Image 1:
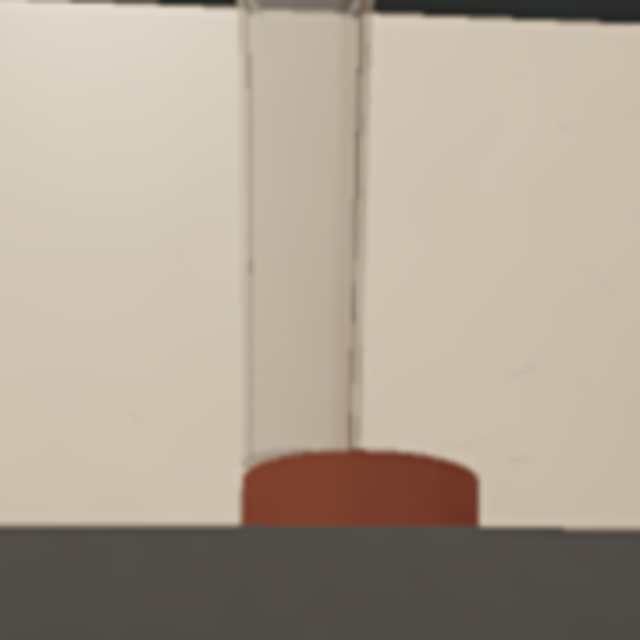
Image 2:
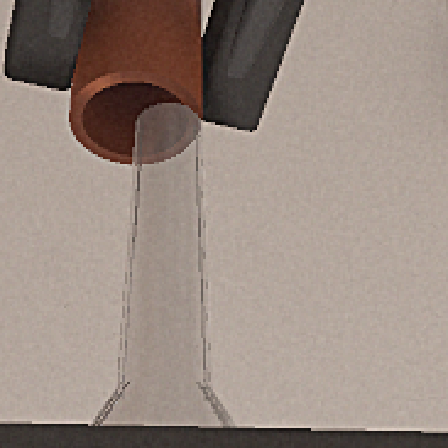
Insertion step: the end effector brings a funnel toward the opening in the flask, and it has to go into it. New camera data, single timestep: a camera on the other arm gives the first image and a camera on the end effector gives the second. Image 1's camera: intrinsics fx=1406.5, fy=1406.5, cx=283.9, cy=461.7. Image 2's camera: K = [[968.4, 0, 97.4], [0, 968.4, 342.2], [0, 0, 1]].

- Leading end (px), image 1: [301, 465]
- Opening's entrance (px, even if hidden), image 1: [359, 482]
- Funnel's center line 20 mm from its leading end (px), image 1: [303, 248]
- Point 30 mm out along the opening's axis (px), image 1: [360, 166]
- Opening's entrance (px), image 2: [134, 120]
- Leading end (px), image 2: [168, 126]
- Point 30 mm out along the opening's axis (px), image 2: [127, 283]
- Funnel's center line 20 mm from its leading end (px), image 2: [166, 231]
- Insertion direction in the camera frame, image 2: [0.05, -0.86, 0.50]
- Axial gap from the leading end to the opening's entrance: 1.1 mm
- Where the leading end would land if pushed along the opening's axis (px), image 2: [168, 121]
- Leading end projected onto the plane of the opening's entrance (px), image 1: [300, 477]
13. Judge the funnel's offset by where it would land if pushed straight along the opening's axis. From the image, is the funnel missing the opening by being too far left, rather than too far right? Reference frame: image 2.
No
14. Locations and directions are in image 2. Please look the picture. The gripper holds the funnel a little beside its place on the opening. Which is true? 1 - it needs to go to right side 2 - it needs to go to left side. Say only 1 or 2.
2
